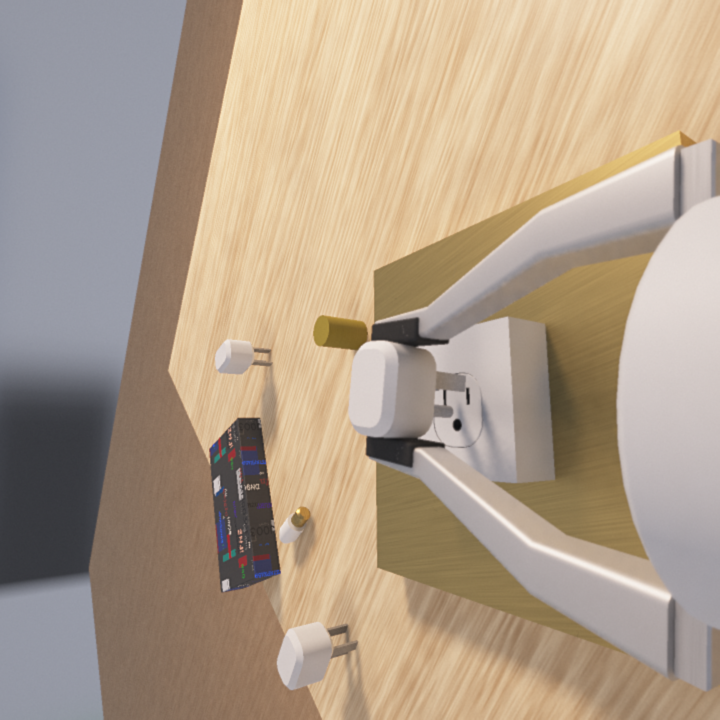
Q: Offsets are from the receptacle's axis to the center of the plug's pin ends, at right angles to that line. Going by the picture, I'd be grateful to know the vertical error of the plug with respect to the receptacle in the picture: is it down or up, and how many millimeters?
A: Up, 5.1 mm
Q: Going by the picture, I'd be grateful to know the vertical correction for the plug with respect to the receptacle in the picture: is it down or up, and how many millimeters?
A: Down, 5.1 mm
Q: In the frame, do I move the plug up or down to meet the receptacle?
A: down
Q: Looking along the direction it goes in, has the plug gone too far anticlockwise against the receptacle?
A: No
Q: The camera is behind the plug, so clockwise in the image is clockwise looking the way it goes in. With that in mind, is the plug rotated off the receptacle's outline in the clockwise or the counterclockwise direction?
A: It's rotated off in the clockwise direction.
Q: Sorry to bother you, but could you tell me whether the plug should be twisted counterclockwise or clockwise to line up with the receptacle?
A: Counterclockwise
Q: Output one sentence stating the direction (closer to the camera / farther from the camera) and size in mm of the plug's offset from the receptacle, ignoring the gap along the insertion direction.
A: The plug is 2.9 mm closer to the camera.
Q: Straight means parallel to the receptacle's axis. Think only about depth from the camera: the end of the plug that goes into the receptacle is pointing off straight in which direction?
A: Away from the camera
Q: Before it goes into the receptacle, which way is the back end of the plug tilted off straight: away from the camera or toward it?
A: The back end is tilted 6° toward the camera.
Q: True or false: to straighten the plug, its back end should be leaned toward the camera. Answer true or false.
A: false
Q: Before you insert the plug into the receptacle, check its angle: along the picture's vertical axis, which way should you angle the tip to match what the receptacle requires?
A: Up
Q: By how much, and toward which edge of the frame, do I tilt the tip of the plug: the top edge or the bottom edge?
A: 2° toward the top edge
